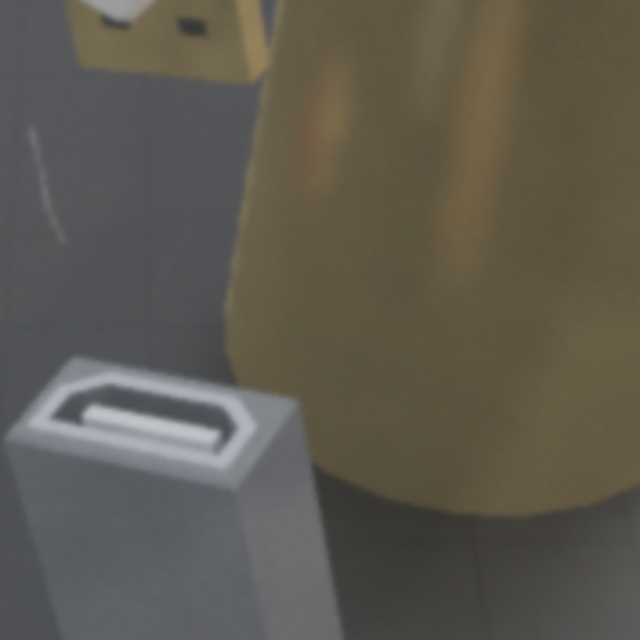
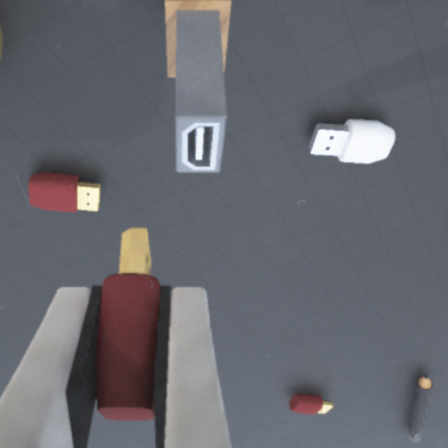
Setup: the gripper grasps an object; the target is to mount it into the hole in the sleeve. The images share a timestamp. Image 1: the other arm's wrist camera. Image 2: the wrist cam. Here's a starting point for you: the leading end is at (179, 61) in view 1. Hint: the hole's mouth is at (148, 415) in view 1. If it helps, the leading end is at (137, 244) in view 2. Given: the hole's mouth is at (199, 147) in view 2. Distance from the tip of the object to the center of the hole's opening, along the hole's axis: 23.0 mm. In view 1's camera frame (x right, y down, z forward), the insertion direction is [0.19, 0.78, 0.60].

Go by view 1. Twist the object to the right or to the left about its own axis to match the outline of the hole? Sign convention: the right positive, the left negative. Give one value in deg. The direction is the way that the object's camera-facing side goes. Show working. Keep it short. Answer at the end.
Across its leading end, its midline runs from (96, 52) to (267, 70)
Matched to the hole, that would run from (96, 52) to (267, 70)
So it's rolled about 0°
So: 0
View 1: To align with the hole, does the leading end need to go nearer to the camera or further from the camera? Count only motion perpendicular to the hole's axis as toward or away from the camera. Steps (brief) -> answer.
View 1: leading end at (179, 61), hole at (148, 415)
View 2: leading end at (137, 244), hole at (199, 147)
Let g be the gap along the axis, d the offset away from view 1's camera, and s the offset to the right in view 1
s ≈ 7.8 mm
In view 1 it looks 23.9 mm out along the axis: 0.79 g + 0.61 d - 0.02 s = 23.9
In view 2 it looks -12.2 mm across the axis (right is positive): -0.84 d - 0.55 s = -12.2
Solving: g = 23.2 mm, d = 9.4 mm
So: Nearer
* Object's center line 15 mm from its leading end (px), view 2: (132, 325)
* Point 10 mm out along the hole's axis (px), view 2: (200, 186)
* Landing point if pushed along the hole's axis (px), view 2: (142, 145)
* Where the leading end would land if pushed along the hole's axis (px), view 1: (232, 321)
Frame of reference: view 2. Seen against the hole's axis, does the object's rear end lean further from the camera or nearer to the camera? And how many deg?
0°
